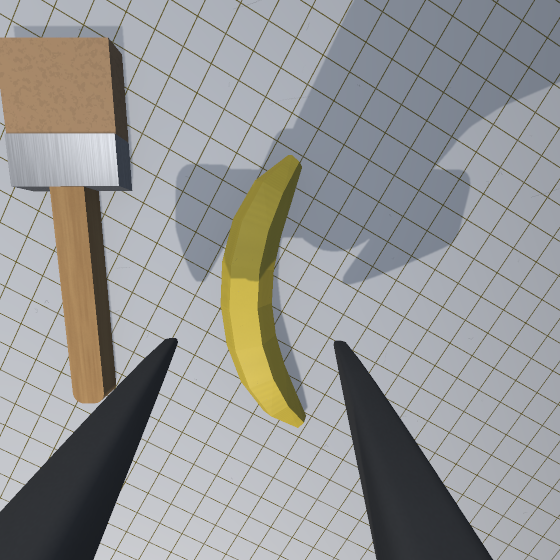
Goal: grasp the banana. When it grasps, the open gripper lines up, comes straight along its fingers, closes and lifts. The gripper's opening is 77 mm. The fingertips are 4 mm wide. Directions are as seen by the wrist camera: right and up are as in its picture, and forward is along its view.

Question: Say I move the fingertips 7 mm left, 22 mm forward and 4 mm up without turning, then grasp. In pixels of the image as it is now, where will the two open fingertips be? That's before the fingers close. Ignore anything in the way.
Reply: (180, 325) and (314, 327)

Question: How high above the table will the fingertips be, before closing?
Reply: 9 mm

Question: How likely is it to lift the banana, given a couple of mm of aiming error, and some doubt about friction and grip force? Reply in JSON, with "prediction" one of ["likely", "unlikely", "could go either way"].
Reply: {"prediction": "likely"}

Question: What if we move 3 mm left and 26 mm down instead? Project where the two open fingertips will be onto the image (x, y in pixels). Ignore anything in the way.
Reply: (171, 392) and (327, 394)

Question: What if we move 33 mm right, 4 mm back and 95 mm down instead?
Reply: (244, 540) and (404, 542)
